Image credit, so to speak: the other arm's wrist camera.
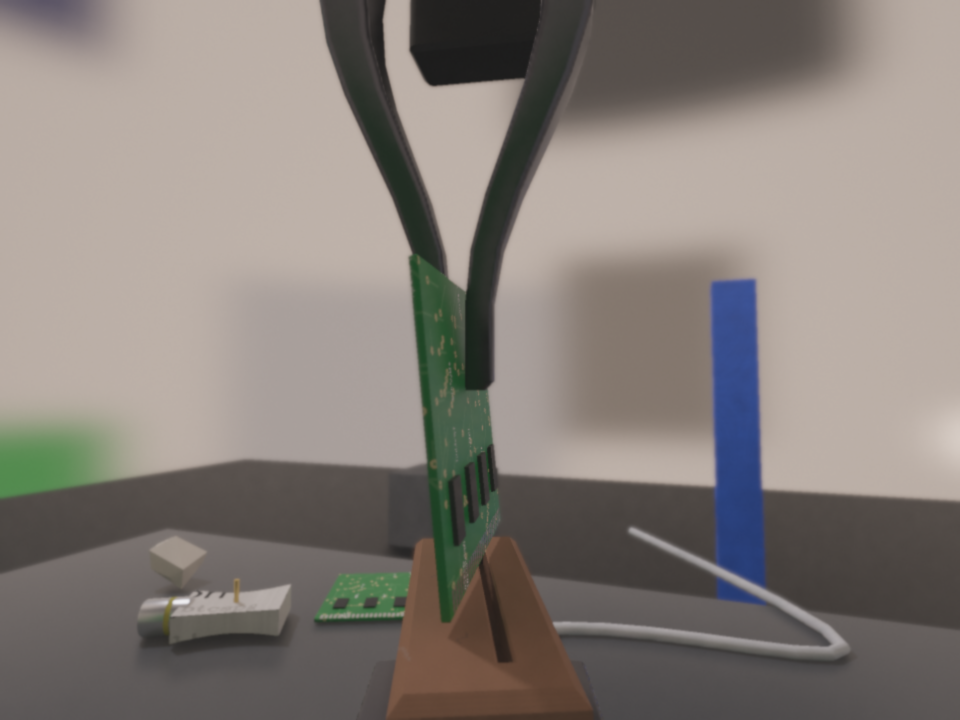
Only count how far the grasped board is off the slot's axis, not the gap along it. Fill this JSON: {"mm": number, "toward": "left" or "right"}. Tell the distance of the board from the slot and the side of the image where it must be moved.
{"mm": 2.0, "toward": "right"}
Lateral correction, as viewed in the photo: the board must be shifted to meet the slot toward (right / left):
Right
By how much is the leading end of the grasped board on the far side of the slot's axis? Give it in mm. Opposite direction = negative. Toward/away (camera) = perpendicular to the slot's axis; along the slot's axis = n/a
7.2
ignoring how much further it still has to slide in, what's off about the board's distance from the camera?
it's too far
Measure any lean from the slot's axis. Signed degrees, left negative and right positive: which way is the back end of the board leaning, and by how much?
-5°
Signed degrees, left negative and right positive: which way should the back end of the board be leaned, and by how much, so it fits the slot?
+5°
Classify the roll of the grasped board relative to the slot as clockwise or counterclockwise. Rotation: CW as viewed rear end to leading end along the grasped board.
Clockwise
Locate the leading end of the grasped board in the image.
(478, 559)
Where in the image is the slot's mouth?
(488, 583)
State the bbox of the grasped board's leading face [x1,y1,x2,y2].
[442, 521, 500, 620]
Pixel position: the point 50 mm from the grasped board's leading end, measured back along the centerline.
(456, 322)
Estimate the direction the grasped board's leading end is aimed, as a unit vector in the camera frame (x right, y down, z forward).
[0.09, 0.99, -0.04]
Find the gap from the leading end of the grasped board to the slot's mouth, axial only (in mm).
2.4 mm
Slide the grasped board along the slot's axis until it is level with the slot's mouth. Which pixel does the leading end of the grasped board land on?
(478, 570)
